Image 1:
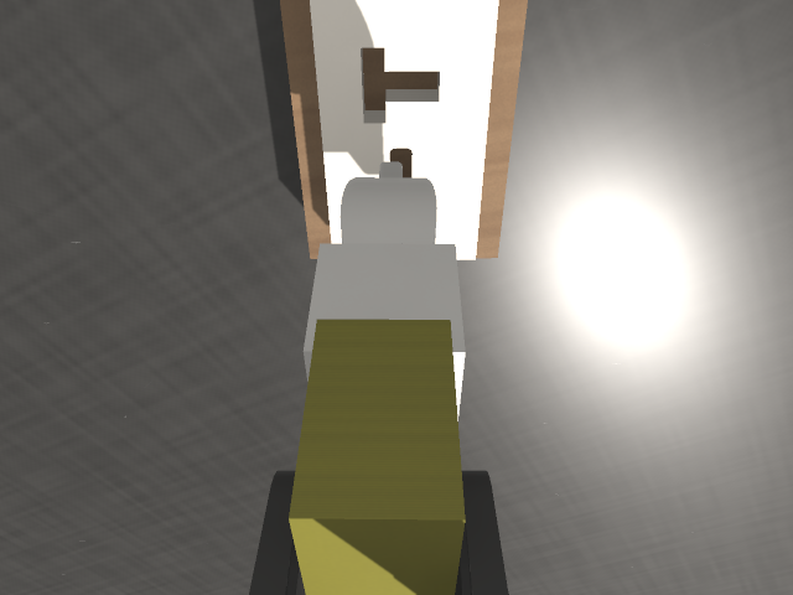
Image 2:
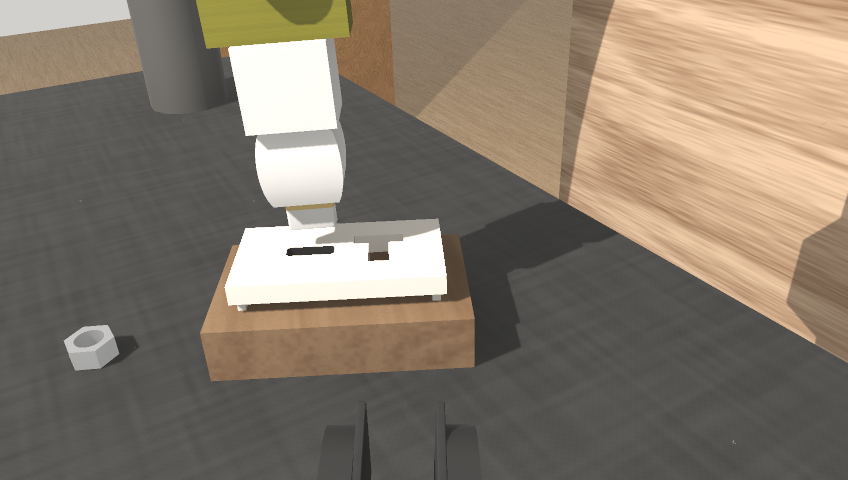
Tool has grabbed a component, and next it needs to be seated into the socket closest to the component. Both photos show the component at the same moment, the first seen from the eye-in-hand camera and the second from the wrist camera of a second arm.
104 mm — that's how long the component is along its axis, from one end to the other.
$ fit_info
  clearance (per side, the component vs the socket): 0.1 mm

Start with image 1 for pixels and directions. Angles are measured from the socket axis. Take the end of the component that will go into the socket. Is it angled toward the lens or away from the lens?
Toward the lens
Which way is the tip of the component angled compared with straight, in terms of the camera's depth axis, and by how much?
Toward the camera, 2°
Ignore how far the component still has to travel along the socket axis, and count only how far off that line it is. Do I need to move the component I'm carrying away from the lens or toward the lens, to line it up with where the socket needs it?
I need to move it away from the lens.
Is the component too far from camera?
No
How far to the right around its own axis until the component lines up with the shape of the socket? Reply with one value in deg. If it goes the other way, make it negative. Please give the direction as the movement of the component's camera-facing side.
0
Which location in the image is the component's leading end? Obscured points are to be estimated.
x=391, y=190
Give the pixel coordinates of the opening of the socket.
x=401, y=178
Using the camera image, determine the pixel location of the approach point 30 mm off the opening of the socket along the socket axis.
x=401, y=243
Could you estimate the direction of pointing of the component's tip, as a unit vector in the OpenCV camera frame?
[0.01, -0.68, 0.74]
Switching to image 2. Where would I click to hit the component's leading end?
x=313, y=225
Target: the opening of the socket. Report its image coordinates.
x=310, y=250
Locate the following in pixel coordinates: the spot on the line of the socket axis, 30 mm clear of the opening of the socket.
x=301, y=178
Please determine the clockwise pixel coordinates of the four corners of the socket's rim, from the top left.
x=287, y=248, x=334, y=245, x=333, y=253, x=285, y=256
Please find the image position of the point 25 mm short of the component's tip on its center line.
x=303, y=163
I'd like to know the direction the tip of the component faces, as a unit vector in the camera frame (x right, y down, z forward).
[0.07, 0.87, 0.49]
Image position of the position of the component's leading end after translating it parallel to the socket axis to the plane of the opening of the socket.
x=316, y=247
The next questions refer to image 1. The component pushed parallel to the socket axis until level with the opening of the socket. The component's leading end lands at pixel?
x=391, y=171
